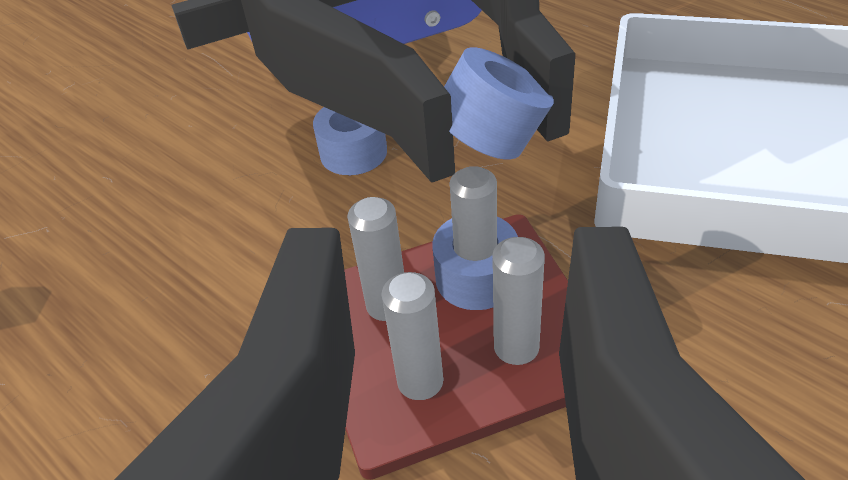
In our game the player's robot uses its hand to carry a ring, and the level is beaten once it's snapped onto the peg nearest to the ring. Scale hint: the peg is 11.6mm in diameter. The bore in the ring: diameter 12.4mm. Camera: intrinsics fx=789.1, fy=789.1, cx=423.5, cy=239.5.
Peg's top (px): [472, 177]
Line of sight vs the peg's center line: 47 degrees
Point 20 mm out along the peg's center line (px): [470, 111]
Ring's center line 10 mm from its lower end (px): [499, 93]
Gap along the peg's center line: 14.5 mm
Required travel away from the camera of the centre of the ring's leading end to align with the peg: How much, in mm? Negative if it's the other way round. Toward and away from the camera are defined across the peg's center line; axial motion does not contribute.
-0.6
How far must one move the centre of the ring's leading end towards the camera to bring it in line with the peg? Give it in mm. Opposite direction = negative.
0.6
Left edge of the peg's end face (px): [456, 177]
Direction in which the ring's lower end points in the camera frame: [-0.45, 0.73, 0.51]
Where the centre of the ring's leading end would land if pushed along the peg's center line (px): [479, 175]
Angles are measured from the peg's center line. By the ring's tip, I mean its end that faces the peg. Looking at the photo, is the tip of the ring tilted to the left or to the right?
To the left.
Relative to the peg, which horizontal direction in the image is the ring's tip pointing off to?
Left
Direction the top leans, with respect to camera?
Away from the camera.
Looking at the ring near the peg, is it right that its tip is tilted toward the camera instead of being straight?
Yes
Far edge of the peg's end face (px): [472, 166]
